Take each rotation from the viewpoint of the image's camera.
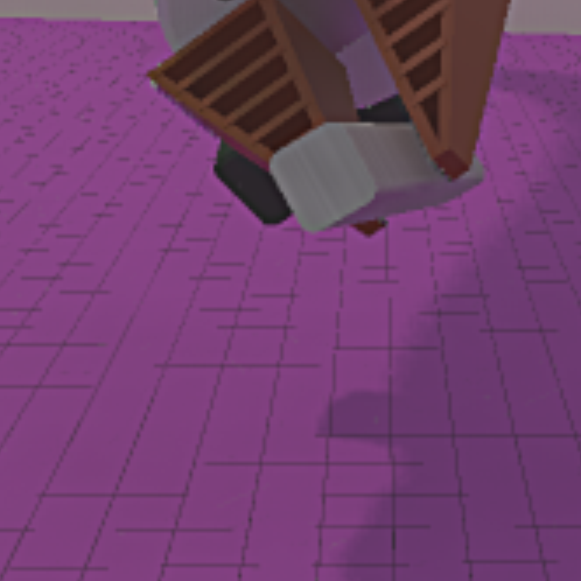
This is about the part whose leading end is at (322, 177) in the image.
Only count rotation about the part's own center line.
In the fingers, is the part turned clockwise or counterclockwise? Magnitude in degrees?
clockwise, 4°
